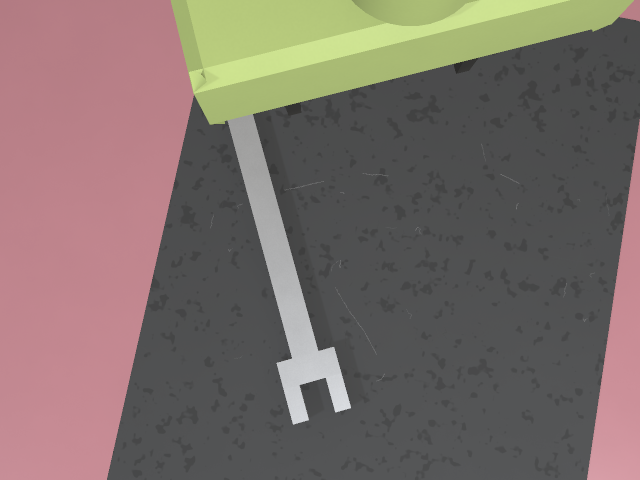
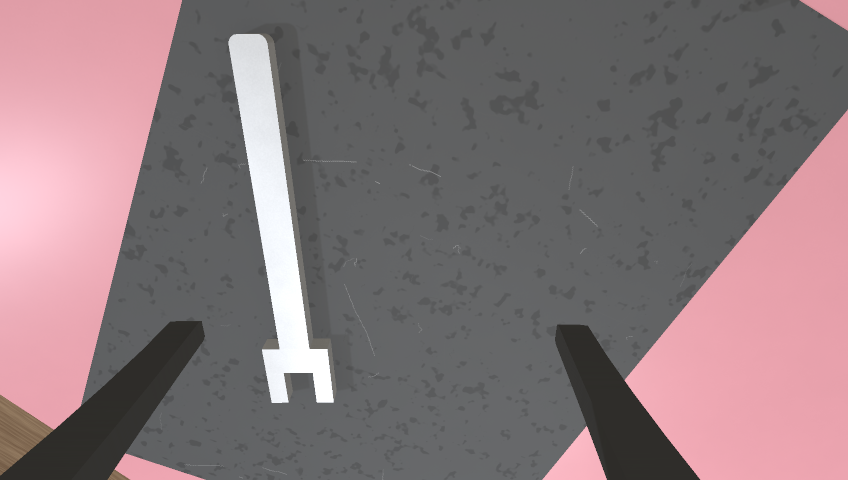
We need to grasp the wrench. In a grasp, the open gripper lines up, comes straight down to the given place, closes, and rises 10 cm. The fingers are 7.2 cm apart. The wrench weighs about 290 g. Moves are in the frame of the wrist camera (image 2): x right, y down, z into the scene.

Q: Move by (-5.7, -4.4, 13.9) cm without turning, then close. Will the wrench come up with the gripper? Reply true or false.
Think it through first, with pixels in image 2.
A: Open fingertips: (215, 188) and (361, 189)
Their height above the table: 0.5 cm
Way in: clear.
The fingers overlap it by 0.5 cm from their tips.
Width at the pads: 1.6 cm
Once gripped, the pads press on it head-on.
Weight: about 290 g
Center of mass: (284, 260), 3.9 cm horizontally from the middle of where it's gripped
The pads can hold that.
Answer: true

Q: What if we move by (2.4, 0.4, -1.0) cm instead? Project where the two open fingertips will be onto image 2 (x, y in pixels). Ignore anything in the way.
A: (311, 359) and (703, 363)

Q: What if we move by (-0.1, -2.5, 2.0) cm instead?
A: (235, 211) and (529, 213)

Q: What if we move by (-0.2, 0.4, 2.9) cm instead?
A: (244, 323) and (517, 326)

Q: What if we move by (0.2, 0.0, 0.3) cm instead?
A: (220, 325) and (560, 329)
